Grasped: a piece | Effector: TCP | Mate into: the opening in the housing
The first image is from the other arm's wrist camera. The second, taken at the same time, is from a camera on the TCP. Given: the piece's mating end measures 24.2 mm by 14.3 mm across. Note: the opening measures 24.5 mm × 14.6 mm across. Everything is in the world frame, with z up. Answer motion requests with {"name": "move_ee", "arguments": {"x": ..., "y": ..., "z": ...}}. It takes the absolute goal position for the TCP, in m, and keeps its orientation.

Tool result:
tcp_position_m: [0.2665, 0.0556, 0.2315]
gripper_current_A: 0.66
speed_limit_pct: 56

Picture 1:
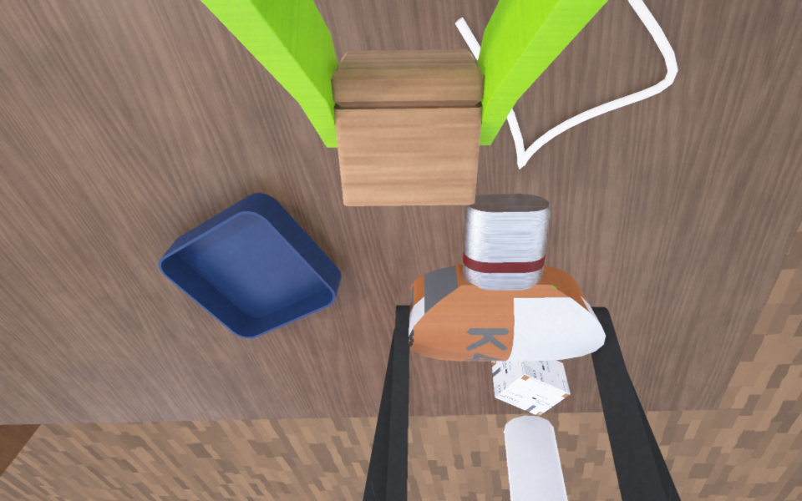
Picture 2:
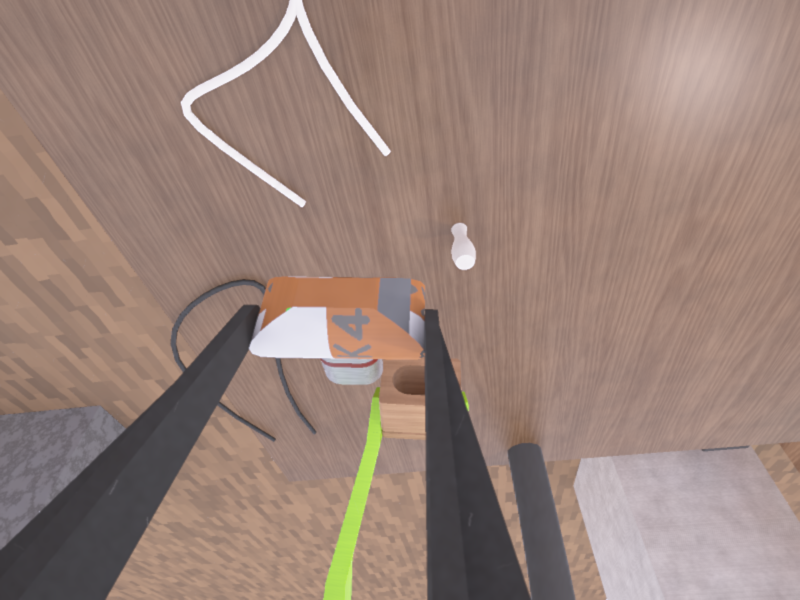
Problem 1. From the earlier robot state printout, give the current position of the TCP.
[0.2665, 0.0556, 0.2315]
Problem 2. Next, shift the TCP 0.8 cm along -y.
{"name": "move_ee", "arguments": {"x": 0.2665, "y": 0.0476, "z": 0.2315}}
